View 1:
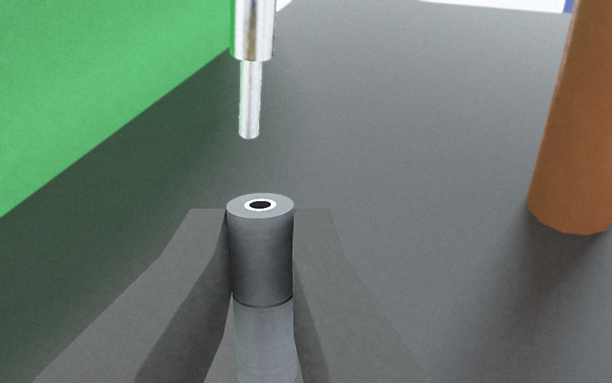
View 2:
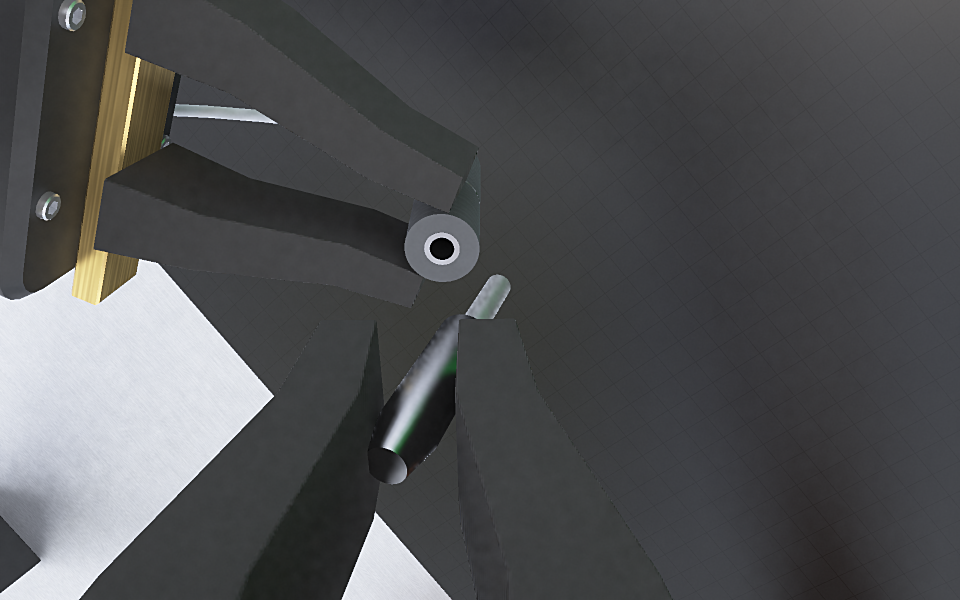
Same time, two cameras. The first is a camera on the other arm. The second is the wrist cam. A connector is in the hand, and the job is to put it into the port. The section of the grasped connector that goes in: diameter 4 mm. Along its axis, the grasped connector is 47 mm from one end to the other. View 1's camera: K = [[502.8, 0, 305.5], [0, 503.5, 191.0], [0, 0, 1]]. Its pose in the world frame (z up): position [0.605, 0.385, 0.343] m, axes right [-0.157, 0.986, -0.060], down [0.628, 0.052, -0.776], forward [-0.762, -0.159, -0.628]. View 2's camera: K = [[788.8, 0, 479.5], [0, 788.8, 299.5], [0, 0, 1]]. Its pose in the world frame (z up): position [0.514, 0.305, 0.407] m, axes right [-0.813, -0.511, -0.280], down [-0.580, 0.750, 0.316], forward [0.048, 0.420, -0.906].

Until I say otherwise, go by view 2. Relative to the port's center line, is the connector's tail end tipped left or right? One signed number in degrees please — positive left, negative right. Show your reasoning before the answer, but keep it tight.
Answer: Leading end at [499, 283]
30 mm back along its center line: [436, 384]
If it were straight, that would be at [503, 390]
The difference has a component of 66.7 px left
At about 7.54 px/mm, that's 66.7 / 7.54 = 8.8 mm
Its tail end leans asin(8.8 / 30) = 17° that way, so its leading end points right
Answer: 17

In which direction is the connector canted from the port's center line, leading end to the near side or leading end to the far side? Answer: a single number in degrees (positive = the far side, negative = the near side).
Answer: -1

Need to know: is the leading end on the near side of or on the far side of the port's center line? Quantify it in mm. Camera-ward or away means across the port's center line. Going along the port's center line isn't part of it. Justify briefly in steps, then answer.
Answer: View 2: leading end at [499, 283], port at [442, 248]
View 1: leading end at [248, 135], port at [260, 204]
Let g be the gap along the axis, d the offset away from view 2's camera, and s the offset to the right in view 2
s ≈ 10.1 mm
In view 2 it looks 4.7 mm out along the axis: 0.43 g + 0.9 d - 0.08 s = 4.7
In view 1 it looks 14.5 mm out along the axis: 0.93 g + 0.08 d + 0.37 s = 14.5
Solving: g = 11.5 mm, d = 0.6 mm
Answer: far side, 0.6 mm

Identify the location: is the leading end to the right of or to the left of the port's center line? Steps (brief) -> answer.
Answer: Leading end at [499, 283], port at [442, 248]
Gap along the axis ≈ 11.6 mm
Pushed straight in, it lands at [498, 253]
Its miss has a component of 57.0 px right
Scale that way ≈ 5.62 px/mm
Offset = 57.0 / 5.62 = 10.1 mm
Answer: right

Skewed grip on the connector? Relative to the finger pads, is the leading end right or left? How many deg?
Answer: right, 17°

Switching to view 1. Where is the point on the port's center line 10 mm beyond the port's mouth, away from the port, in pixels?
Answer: [258, 156]

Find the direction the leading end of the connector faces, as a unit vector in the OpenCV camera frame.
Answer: [-0.10, 0.80, 0.59]

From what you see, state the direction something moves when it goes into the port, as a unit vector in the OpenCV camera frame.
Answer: [0.01, 0.94, 0.35]

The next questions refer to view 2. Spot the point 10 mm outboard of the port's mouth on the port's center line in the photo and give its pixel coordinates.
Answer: [439, 274]

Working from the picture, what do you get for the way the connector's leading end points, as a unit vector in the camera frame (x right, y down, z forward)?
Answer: [0.30, -0.46, 0.83]

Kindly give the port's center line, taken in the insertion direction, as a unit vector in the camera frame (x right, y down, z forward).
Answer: [0.01, -0.48, 0.87]

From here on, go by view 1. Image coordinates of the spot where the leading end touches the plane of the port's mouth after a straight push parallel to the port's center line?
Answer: [251, 188]

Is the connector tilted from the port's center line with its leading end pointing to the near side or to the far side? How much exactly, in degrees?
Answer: far side, 17°

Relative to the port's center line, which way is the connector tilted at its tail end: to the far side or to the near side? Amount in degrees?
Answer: near side, 17°
